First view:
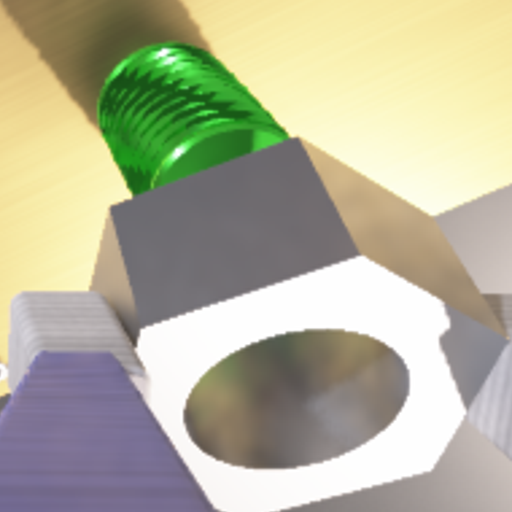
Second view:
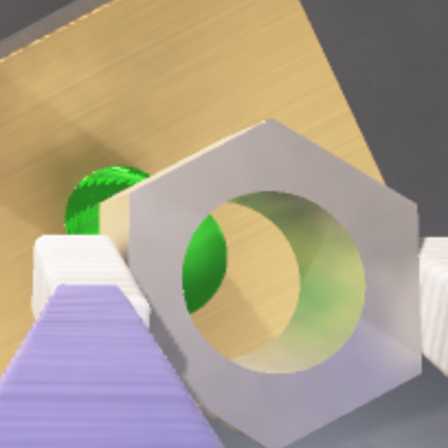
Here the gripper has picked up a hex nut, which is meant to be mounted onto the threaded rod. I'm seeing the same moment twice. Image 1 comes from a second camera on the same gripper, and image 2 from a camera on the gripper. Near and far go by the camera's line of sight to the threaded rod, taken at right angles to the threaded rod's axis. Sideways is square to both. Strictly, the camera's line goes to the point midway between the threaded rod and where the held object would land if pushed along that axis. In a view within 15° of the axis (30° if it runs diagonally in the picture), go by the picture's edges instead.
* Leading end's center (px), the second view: [221, 278]
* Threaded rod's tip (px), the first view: [232, 201]
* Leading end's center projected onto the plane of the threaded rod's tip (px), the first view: [203, 212]
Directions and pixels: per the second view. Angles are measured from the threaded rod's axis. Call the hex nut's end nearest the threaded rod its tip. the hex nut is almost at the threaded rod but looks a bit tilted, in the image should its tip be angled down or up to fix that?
its tip should be angled up.
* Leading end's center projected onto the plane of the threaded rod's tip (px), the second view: [186, 251]
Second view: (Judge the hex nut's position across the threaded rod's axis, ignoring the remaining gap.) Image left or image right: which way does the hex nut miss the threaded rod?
Image right
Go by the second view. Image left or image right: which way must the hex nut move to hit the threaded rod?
Image left
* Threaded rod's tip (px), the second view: [163, 260]
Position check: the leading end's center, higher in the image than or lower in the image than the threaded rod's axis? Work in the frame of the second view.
Higher
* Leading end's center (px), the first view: [244, 276]
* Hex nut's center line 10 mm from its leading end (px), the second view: [249, 280]
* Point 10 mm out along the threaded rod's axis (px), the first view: [261, 240]
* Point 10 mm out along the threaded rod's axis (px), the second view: [183, 277]
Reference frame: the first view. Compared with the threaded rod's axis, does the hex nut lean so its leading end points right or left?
Right
